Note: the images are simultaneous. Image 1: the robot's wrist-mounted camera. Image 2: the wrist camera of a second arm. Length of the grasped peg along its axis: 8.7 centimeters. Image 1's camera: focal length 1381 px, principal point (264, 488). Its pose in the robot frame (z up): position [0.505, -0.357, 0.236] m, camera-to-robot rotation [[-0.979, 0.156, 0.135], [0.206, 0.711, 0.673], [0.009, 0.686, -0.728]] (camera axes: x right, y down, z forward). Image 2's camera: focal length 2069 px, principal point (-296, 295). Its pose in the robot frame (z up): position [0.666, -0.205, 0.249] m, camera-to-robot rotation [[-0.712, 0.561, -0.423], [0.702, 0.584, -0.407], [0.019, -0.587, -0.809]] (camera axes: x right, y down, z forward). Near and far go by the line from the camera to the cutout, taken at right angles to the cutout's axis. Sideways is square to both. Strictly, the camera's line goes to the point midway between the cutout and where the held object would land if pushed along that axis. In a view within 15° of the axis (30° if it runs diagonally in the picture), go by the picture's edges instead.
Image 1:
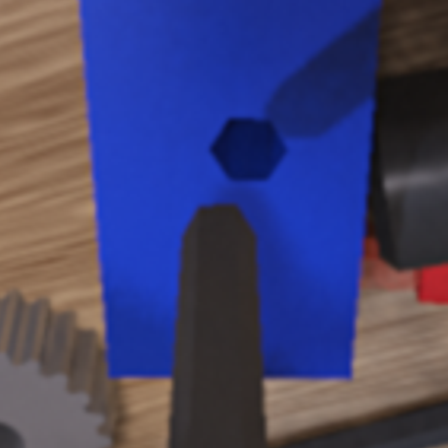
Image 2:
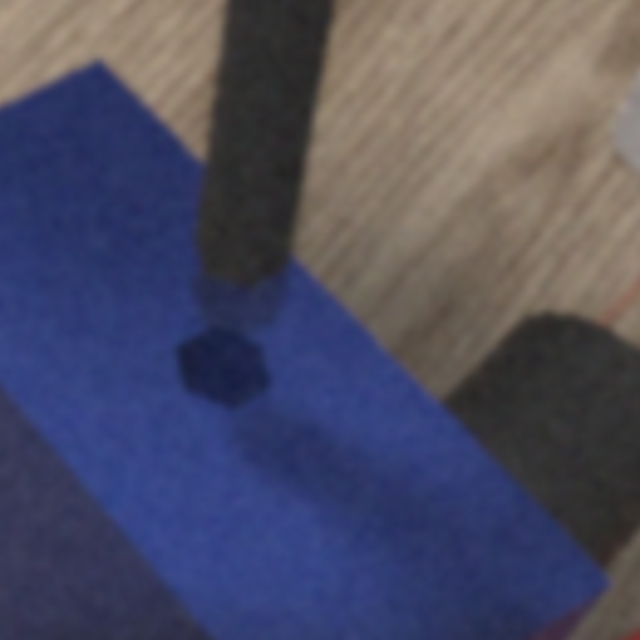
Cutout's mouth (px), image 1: (248, 149)
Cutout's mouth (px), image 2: (223, 367)
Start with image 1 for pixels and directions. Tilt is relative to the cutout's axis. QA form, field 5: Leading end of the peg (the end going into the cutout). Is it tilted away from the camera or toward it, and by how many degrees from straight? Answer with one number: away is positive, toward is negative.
11°
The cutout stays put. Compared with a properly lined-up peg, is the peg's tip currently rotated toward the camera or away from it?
The tip is rotated 11° away from the camera.
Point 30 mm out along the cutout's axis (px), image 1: (248, 264)
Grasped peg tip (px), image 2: (240, 256)
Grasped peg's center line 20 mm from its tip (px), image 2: (263, 109)
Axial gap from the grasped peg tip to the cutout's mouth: 0.0235 m
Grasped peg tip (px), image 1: (218, 234)
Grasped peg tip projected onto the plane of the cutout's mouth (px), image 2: (193, 379)
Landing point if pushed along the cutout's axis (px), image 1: (221, 146)
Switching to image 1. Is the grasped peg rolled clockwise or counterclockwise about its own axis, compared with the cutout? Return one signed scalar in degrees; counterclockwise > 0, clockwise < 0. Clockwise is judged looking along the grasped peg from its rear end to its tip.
1
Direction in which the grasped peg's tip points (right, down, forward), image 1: [-0.03, -0.54, 0.84]
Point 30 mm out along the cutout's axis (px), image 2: (287, 205)
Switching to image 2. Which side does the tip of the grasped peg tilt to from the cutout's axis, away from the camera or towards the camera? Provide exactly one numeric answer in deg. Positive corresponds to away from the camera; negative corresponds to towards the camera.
-7
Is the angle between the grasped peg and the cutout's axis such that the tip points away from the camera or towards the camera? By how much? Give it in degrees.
Towards, 7°
